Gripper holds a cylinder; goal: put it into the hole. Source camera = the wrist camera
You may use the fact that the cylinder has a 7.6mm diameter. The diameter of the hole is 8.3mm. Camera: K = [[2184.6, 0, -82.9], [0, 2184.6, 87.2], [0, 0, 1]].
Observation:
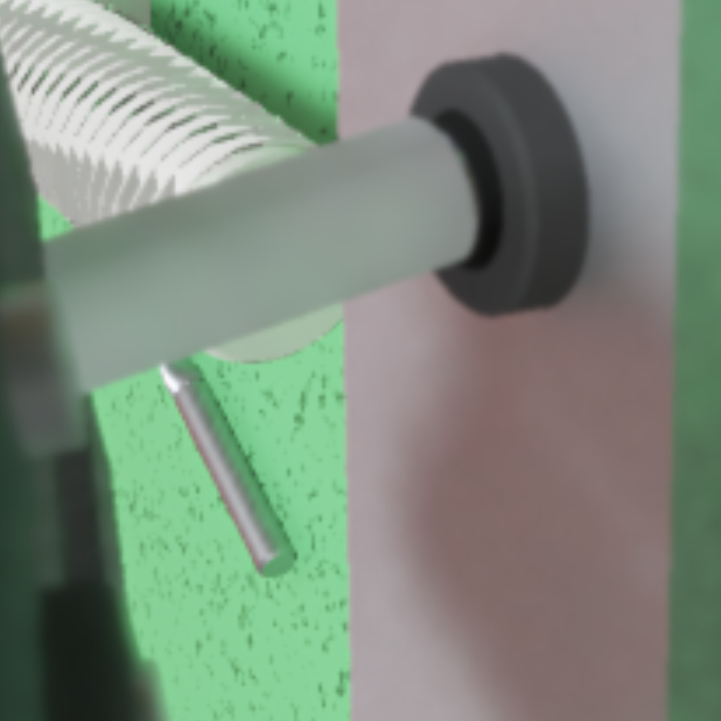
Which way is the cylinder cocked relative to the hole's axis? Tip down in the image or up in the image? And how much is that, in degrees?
up, 9.1°
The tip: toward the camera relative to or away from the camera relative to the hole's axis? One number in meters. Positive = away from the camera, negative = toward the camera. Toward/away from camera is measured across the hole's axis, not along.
+0.0006
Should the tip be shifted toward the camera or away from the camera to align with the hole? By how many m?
toward, 0.0006 m
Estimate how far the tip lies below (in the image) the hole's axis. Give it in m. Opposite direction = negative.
-0.0004
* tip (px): (443, 185)
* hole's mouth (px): (461, 190)
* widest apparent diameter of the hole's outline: 165 px
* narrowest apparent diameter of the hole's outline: 78 px
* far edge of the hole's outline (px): (424, 196)
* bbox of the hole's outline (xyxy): [422, 109, 504, 271]
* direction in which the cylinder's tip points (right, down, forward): [0.92, -0.28, 0.28]
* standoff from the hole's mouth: 0.0006 m
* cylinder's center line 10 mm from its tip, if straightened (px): (261, 213)
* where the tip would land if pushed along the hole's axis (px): (455, 183)
